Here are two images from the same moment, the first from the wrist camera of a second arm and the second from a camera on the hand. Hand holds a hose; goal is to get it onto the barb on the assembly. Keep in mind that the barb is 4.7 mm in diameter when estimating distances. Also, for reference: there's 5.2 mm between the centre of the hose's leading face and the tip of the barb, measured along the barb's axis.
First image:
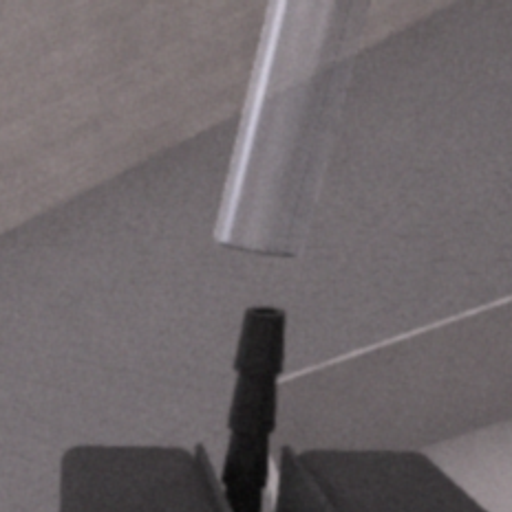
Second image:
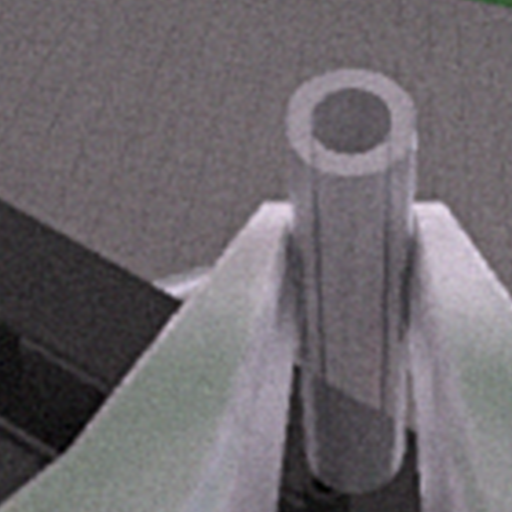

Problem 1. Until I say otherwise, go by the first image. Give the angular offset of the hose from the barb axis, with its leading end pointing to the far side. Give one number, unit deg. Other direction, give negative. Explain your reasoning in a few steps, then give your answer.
If it were straight, the hose would be seen about 79° from end-on
It's seen about 85° from end-on
Its tail end leans 85 - 79 = 6° to the far side, so its leading end points to the near side
Final answer: -6
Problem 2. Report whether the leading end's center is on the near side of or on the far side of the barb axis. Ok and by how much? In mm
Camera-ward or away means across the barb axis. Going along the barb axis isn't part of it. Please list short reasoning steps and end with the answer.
The first image: leading end at [256, 249], barb at [265, 311]
The second image: leading end at [354, 448], barb at [326, 482]
Let g be the gap along the axis, d the offset away from the first image's camera, and s the offset to the right in the first image
s ≈ -1.4 mm
In the first image it looks 5.5 mm out along the axis: 0.97 g + 0.24 d = 5.5
In the second image it looks 2.5 mm across the axis (right is positive): 0.74 d - 0.67 s = 2.5
Solving: g = 5.1 mm, d = 2.1 mm
Final answer: 2.1 mm to the far side
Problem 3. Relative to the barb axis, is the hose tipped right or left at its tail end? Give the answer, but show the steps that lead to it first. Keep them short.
Leading end at [256, 249]
10 mm back along its center line: [285, 134]
If it were straight, that would be at [270, 133]
The difference has a component of 15.7 px right
At about 11.74 px/mm, that's 15.7 / 11.74 = 1.3 mm
Its tail end leans asin(1.3 / 10) = 7° that way, so its leading end points left
Final answer: Right
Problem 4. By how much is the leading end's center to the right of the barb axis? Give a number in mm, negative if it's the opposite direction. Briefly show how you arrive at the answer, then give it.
Leading end at [256, 249], barb at [265, 311]
Gap along the axis ≈ 5.2 mm
Pushed straight on, it lands at [250, 305]
Its miss has a component of 15.8 px left
Scale that way ≈ 11.04 px/mm
Offset = 15.8 / 11.04 = 1.4 mm
Final answer: -1.4
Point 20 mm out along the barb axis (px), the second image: [322, 333]
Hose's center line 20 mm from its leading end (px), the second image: [353, 330]
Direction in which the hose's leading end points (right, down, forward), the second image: [0.00, 0.62, 0.79]
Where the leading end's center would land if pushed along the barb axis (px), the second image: [355, 484]
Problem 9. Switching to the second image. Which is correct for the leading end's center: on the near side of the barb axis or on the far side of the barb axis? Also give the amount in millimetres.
0.3 mm to the near side
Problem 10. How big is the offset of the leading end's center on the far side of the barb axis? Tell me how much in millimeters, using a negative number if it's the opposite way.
-0.3
